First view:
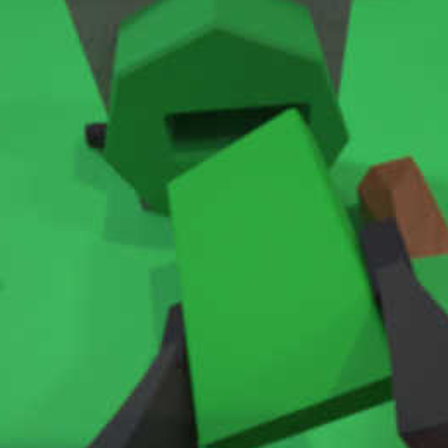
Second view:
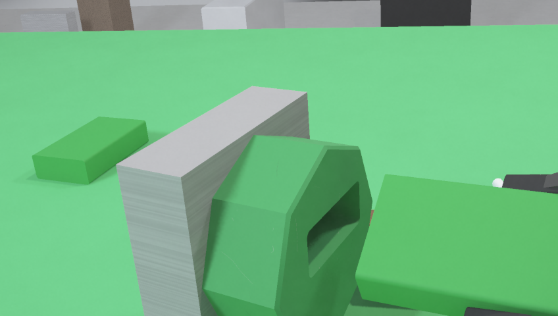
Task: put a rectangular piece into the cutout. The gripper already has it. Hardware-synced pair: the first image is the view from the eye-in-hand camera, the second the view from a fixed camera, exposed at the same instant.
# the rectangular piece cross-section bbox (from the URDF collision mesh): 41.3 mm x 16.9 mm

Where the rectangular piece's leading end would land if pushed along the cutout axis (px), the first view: (238, 133)
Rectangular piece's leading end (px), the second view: (374, 235)
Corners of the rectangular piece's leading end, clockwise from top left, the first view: (164, 185), (294, 106), (319, 148), (200, 216)
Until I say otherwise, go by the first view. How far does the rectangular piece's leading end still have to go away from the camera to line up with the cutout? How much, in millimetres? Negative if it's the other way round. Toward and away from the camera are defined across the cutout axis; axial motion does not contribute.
0.2
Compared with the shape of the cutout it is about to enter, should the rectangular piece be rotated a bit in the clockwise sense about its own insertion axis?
Yes
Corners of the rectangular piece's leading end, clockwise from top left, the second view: (385, 171), (391, 199), (363, 301), (354, 276)
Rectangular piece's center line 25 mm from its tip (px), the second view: (449, 246)
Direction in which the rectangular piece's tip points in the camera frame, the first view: [-0.21, -0.81, 0.54]
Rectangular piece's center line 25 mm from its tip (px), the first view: (261, 235)
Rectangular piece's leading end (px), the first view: (242, 167)
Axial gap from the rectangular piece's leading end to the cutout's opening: 14.6 mm
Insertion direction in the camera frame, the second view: [-0.87, -0.15, 0.47]
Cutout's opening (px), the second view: (335, 226)
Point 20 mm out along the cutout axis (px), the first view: (245, 181)
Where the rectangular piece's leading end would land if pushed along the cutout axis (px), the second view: (335, 226)
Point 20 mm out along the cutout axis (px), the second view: (389, 238)
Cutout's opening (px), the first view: (239, 133)
